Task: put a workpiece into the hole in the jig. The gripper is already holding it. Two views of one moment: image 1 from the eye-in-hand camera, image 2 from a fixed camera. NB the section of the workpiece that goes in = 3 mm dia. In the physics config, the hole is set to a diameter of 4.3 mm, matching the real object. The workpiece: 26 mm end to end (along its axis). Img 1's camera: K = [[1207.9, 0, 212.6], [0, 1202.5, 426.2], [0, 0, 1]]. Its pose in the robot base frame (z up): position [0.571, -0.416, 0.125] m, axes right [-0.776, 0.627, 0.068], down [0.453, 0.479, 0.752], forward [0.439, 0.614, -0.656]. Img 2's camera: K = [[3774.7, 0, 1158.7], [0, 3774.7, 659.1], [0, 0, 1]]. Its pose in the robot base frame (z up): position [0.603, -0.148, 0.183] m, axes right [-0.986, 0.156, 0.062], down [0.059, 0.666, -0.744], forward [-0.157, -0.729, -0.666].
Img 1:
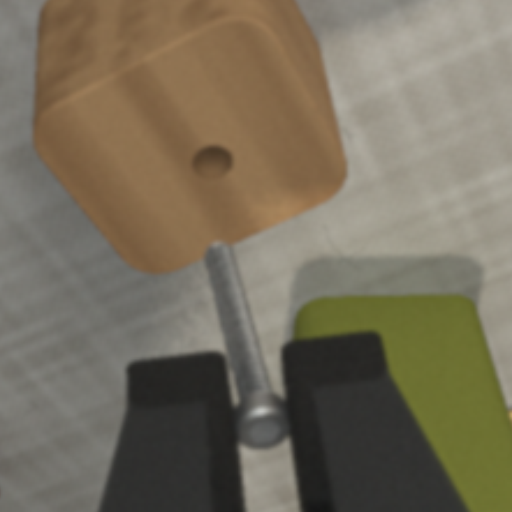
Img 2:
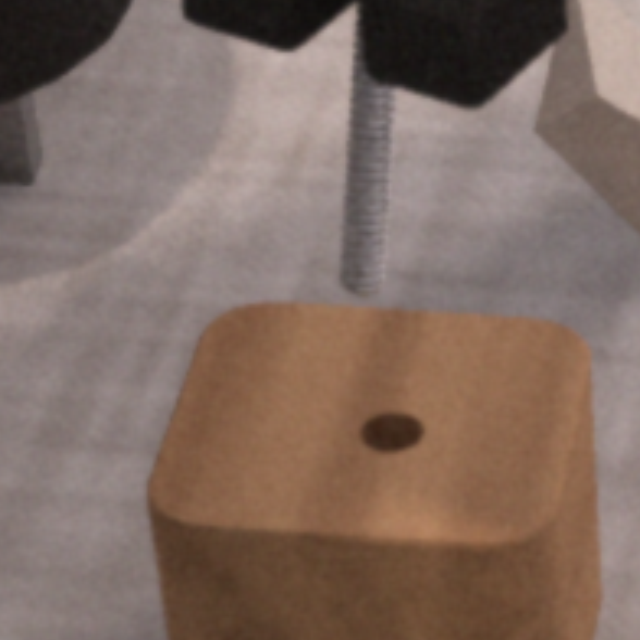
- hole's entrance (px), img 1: (212, 162)
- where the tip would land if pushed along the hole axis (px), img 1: (209, 172)
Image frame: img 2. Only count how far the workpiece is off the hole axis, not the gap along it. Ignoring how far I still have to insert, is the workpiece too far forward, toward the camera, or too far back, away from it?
It's too far forward.
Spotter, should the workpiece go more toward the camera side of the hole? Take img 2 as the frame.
No
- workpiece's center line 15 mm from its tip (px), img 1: (243, 348)
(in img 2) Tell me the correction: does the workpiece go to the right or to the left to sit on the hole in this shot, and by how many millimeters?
To the right, 1.1 millimeters
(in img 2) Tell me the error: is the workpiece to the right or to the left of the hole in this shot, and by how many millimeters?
To the left, 1.1 millimeters
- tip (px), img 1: (218, 253)
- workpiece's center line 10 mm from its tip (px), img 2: (370, 152)
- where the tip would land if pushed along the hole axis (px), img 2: (376, 440)
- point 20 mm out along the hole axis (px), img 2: (368, 186)
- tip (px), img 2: (361, 283)
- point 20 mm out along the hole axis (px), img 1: (227, 293)
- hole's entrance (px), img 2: (392, 432)
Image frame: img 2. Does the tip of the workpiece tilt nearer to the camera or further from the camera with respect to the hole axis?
nearer
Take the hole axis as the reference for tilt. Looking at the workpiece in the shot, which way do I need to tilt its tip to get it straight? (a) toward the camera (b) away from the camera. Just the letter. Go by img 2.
b
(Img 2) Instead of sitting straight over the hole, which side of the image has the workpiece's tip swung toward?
Left
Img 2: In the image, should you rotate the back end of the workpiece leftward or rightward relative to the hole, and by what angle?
Leftward, 8°
